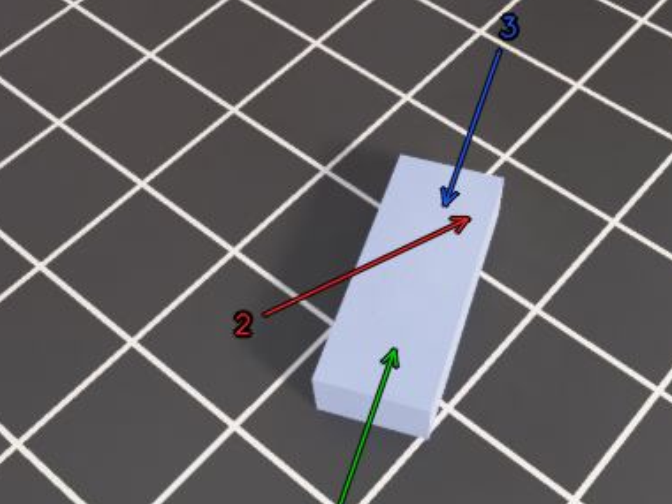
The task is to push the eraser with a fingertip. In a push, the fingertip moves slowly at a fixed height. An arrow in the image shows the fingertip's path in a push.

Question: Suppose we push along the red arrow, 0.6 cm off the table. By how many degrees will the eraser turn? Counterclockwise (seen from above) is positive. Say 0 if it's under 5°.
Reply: -30
